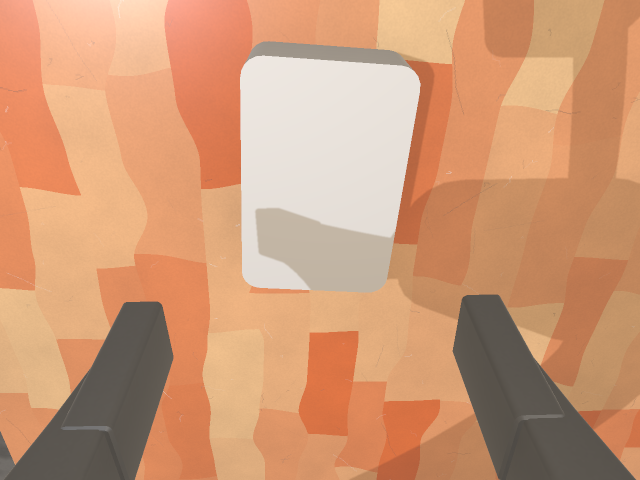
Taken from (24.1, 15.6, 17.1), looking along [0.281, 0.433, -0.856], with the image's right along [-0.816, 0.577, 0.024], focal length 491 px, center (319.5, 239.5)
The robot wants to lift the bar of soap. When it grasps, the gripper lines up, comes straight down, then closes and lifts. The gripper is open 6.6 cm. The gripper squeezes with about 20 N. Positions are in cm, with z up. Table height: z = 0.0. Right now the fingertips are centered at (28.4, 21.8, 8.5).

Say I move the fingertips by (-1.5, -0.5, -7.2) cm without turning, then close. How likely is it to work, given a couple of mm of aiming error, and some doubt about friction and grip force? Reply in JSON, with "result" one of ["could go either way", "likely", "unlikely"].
{"result": "could go either way"}

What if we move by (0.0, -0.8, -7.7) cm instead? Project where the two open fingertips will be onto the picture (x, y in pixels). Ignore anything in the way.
(203, 170) and (389, 167)

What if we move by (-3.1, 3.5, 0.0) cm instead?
(364, 361) and (635, 355)

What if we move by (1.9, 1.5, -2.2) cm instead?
(177, 341) and (403, 336)

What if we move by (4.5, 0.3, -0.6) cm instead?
(59, 398) and (306, 392)
